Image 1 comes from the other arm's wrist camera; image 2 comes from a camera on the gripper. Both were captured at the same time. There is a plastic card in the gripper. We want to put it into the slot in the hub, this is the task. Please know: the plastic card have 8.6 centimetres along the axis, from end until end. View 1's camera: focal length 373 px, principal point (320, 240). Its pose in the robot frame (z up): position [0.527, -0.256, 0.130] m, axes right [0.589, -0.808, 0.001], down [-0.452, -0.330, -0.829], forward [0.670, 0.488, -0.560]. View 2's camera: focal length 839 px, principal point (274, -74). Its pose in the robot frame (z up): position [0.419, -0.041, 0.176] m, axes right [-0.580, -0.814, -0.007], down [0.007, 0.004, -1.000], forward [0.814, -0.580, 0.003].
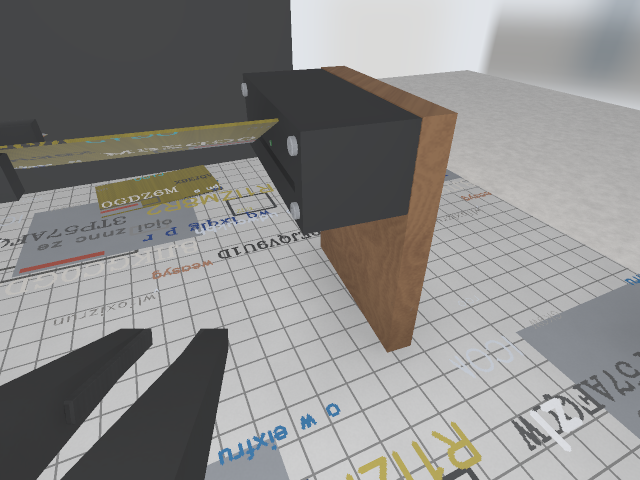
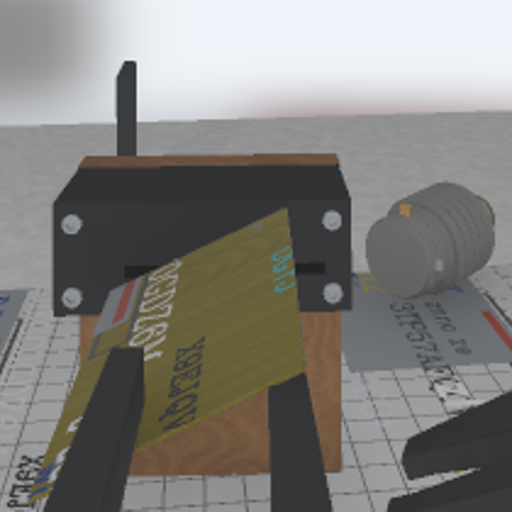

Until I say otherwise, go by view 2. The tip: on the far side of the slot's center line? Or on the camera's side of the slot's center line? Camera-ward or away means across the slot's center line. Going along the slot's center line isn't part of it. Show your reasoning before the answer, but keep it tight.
View 2: tip at (199, 250), slot at (225, 269)
View 1: tip at (263, 132), slot at (272, 155)
Let g be the gap along the axis, d the offset away from view 2's camera, and s the offset to the right in view 2
s ≈ -7.9 mm
In view 2 it looks -4.6 mm out along the axis: 0.38 g + 0.93 d + 0.04 s = -4.6
In view 1 it looks 1.9 mm out along the axis: 0.98 g + 0.1 d - 0.17 s = 1.9
Solving: g = 1.1 mm, d = -5.0 mm
Final answer: Camera's side

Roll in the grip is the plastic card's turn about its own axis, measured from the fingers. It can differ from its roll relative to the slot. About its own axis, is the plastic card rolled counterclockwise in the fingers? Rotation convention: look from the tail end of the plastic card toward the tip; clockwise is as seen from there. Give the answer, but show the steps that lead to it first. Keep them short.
Across its tip, its midline runs from (115, 289) to (282, 210)
Square in the fingers, that would run from (107, 251) to (290, 248)
So it's rolled about 25° counterclockwise
Final answer: Yes

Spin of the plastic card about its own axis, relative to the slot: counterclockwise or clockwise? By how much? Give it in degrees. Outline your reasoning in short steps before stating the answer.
Across its tip, its midline runs from (115, 289) to (282, 210)
Matched to the slot, that would run from (107, 251) to (290, 248)
So it's rolled about 25° counterclockwise
Final answer: Counterclockwise, 25°

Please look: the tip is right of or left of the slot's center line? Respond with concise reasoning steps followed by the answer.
Tip at (199, 250), slot at (225, 269)
Gap along the axis ≈ 1.0 mm
Pushed straight in, it lands at (199, 248)
Its miss has a component of 28.3 px left
Scale that way ≈ 3.57 px/mm
Offset = 28.3 / 3.57 = 7.9 mm
Final answer: Left
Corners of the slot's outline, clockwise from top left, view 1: (255, 127), (294, 182), (295, 192), (256, 135)
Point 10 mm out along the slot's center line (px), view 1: (244, 158)
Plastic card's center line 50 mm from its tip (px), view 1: (112, 149)
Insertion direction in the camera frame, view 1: [0.94, -0.19, 0.28]
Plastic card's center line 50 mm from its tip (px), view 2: (184, 337)
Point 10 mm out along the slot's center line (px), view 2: (223, 285)
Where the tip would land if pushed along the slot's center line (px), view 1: (266, 132)
